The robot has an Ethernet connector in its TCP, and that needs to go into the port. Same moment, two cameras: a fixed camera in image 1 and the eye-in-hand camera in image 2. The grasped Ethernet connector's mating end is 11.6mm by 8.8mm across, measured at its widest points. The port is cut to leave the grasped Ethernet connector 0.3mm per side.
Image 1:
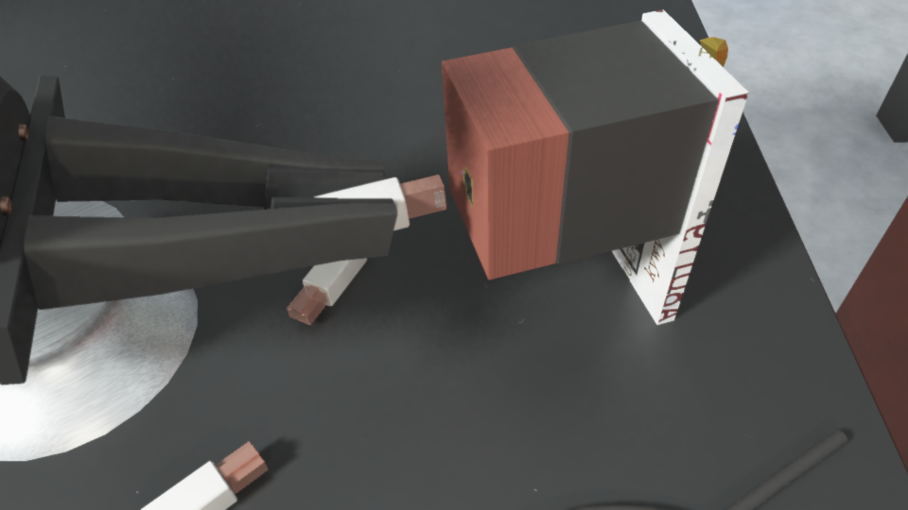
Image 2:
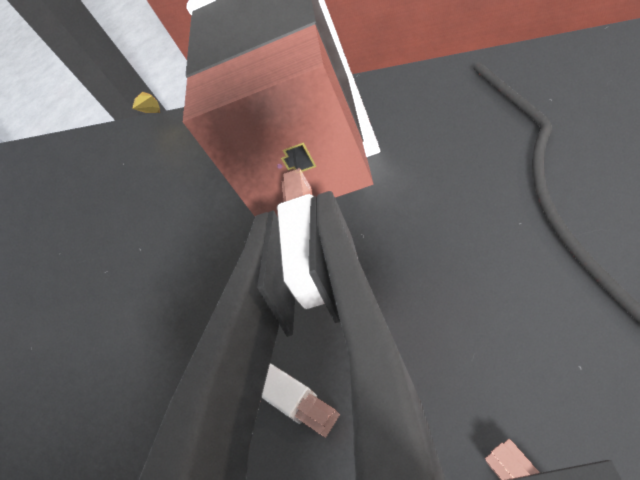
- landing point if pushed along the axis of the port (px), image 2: [295, 164]
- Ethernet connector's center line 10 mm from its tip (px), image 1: [416, 198]
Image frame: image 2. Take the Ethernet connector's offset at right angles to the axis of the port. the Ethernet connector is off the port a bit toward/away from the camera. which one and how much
away, 2.6 mm
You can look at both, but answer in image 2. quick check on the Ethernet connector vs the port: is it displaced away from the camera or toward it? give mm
away from the camera, 2.6 mm
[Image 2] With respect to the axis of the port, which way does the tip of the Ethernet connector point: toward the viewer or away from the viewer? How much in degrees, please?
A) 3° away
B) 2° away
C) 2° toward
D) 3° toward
C
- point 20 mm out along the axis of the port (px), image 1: [415, 199]
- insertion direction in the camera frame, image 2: [-0.11, -0.78, 0.62]
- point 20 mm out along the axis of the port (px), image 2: [304, 195]
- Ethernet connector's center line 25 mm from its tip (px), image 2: [303, 231]
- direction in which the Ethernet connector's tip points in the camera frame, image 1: [0.96, -0.25, 0.14]
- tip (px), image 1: [443, 191]
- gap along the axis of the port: 9.2 mm
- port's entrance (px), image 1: [469, 187]
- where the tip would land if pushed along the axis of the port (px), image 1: [467, 186]
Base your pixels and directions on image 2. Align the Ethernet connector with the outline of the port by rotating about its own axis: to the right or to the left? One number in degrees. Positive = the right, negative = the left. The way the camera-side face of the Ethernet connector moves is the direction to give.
0
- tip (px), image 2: [297, 180]
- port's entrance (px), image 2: [299, 158]
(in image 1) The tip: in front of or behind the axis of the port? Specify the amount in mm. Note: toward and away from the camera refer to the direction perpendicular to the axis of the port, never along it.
3.2 mm behind
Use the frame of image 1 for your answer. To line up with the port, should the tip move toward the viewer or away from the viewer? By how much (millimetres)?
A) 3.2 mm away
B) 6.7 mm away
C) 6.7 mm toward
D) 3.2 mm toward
D
